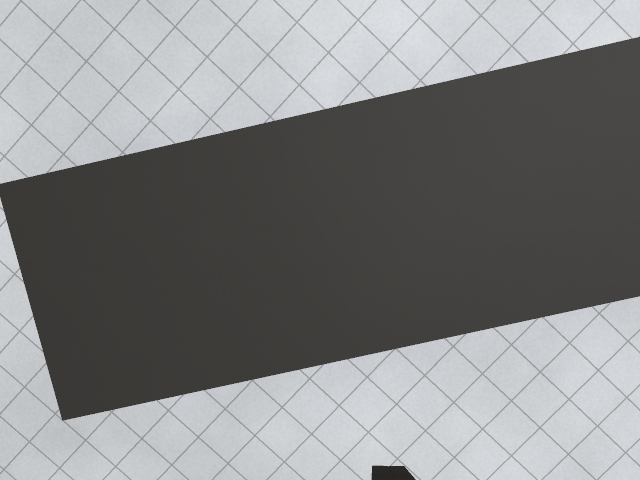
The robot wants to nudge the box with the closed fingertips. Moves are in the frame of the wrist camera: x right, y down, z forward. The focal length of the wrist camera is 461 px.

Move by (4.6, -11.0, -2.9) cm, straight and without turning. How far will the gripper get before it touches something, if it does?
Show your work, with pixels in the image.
Path of the gripper's tip: (387, 477) to (625, 26)
Height above the table: 1.8 cm to 3.7 cm
Nothing is in the way.
Answer: All the way
